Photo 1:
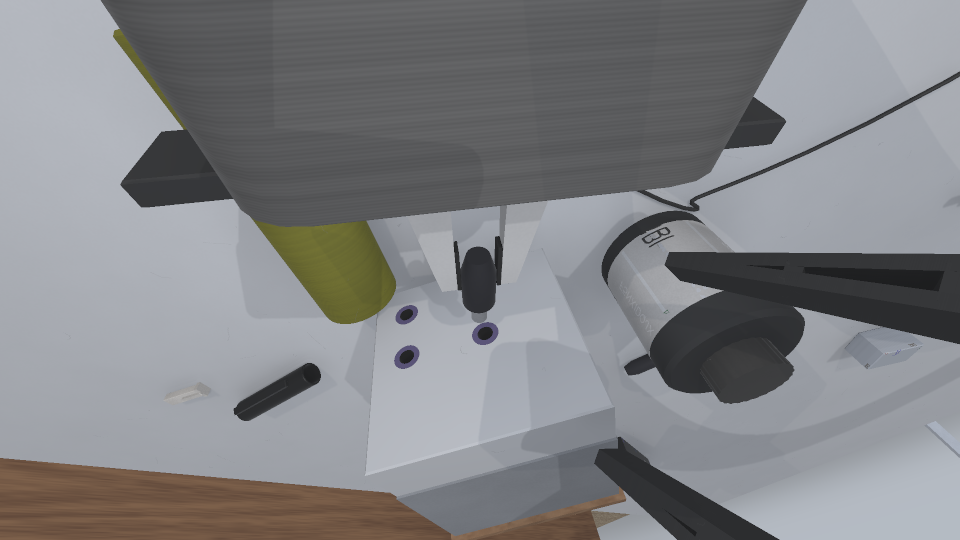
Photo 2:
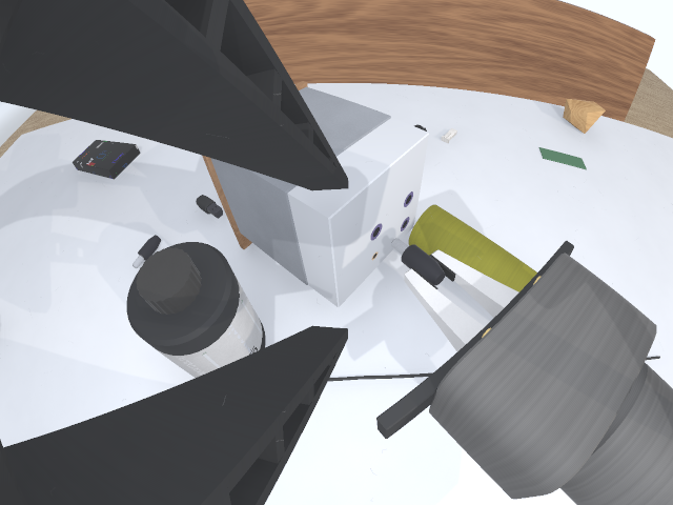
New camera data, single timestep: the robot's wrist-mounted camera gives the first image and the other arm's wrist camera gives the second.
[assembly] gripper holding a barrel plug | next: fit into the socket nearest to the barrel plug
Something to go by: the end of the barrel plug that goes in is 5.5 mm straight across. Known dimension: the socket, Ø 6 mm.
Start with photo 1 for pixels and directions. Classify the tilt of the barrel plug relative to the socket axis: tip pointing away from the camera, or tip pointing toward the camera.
Away
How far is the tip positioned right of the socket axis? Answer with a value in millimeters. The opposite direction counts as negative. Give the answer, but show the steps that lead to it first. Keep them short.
Tip at (479, 317), socket at (485, 333)
Gap along the axis ≈ 12.0 mm
Pushed straight in, it lands at (487, 336)
Its miss has a component of 1.0 px right
Scale that way ≈ 2.66 px/mm
Offset = 1.0 / 2.66 = 0.4 mm
Answer: +0.4
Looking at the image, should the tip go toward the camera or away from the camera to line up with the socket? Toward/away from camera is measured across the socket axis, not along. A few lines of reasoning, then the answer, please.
Photo 1: tip at (479, 317), socket at (485, 333)
Photo 2: tip at (394, 241), socket at (376, 232)
Let g be the gap along the axis, d the offset away from photo 1's camera, and s the offset to the right in photo 1
s ≈ 0.4 mm
In photo 1 it looks 5.8 mm out along the axis: 0.62 g + 0.79 d = 5.8
In photo 2 it looks 10.4 mm out along the axis: 0.93 g + 0.33 d - 0.15 s = 10.4
Solving: g = 12.0 mm, d = -2.1 mm
Answer: Away
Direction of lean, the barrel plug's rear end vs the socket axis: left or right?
Right
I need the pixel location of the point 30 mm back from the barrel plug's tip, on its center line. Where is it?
(478, 261)
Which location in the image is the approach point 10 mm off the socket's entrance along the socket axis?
(478, 317)
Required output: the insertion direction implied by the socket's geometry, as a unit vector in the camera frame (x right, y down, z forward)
[0.26, 0.69, 0.67]
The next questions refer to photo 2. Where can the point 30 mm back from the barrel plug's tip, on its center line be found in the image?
(436, 276)
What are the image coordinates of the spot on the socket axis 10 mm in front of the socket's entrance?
(391, 241)
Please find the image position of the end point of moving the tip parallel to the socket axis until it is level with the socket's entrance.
(375, 230)
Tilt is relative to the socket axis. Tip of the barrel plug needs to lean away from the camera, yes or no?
No
